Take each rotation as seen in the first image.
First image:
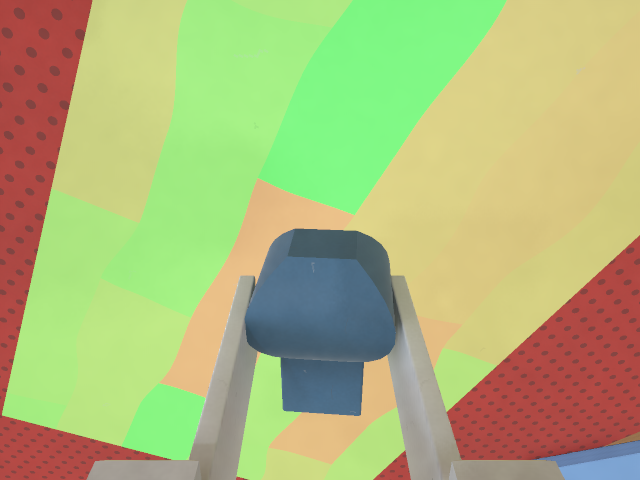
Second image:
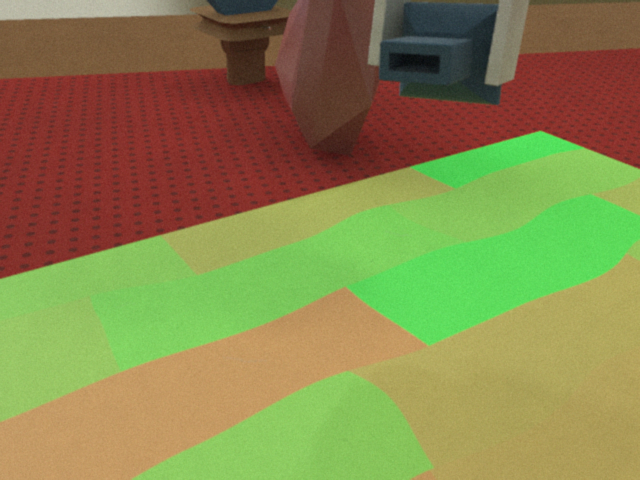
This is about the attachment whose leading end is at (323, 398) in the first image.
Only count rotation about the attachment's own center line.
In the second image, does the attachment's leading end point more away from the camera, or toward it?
Toward

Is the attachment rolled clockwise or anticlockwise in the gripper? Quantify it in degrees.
Clockwise, 5°
